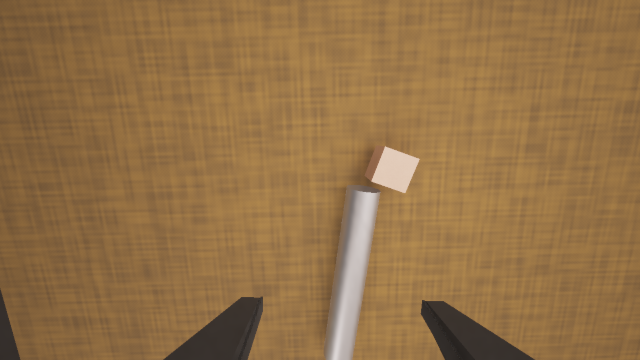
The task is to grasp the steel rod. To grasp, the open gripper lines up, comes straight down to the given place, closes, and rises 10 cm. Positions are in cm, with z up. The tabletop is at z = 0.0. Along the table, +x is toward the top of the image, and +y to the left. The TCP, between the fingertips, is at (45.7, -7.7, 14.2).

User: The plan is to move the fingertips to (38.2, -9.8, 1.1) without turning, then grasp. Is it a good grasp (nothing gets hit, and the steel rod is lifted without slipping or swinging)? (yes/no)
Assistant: yes

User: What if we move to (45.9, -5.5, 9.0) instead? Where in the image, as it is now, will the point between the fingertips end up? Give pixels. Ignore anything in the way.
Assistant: (294, 238)

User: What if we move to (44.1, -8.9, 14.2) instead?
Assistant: (374, 344)
